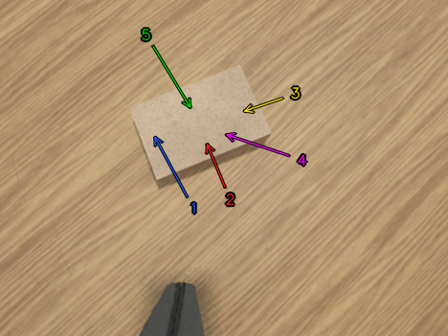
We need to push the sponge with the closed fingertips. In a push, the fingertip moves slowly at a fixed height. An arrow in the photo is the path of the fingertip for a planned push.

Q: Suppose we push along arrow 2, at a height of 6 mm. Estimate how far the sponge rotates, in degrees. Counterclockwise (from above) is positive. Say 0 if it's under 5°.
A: 0
